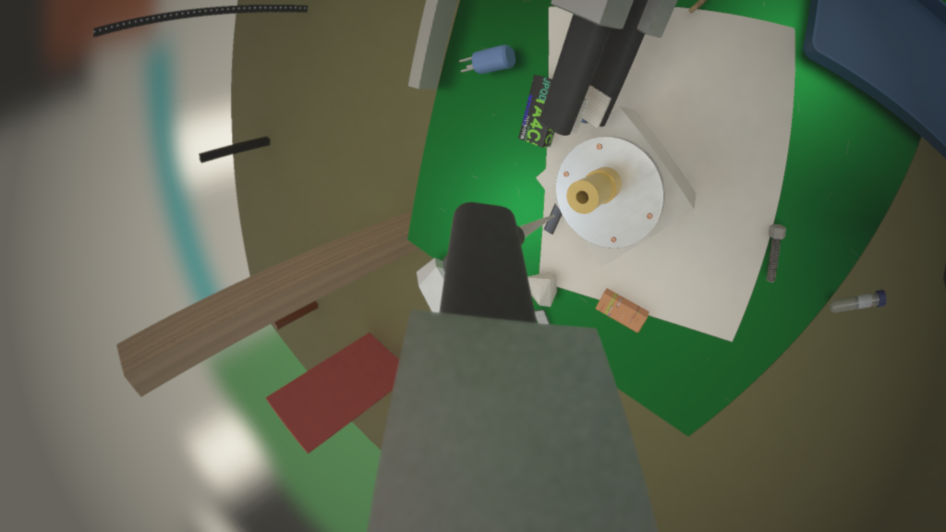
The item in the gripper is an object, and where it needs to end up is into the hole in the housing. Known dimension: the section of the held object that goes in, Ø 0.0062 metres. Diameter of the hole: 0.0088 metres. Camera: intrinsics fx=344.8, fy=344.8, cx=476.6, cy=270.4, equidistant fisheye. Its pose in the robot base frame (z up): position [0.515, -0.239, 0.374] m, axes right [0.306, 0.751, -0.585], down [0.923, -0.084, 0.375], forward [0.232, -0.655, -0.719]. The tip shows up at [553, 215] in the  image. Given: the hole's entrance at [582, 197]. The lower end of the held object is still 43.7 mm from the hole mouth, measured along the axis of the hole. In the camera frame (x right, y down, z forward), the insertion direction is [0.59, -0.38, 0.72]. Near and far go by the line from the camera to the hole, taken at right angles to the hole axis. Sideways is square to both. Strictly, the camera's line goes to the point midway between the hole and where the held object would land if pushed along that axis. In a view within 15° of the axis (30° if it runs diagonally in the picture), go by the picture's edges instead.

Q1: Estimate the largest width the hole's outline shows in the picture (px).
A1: 14 px
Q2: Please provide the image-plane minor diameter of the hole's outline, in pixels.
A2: 12 px
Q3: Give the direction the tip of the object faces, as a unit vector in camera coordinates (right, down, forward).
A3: [0.62, -0.36, 0.70]
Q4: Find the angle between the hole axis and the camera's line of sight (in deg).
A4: 23°
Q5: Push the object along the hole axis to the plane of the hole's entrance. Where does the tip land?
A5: [580, 199]
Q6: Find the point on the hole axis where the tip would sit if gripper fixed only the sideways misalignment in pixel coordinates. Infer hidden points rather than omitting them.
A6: [555, 213]
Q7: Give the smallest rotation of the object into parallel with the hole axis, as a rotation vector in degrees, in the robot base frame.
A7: [-2, 1, 0]
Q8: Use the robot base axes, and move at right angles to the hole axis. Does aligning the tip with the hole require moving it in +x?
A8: No
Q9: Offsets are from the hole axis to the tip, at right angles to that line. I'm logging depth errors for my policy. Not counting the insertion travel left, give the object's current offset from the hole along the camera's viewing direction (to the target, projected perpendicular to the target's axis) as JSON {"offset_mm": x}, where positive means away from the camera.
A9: {"offset_mm": 1.5}
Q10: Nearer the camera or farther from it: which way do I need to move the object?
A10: Nearer the camera.
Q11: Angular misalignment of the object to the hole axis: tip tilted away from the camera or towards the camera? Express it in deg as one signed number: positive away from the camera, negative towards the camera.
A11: -1
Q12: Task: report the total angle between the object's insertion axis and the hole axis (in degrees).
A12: 2°
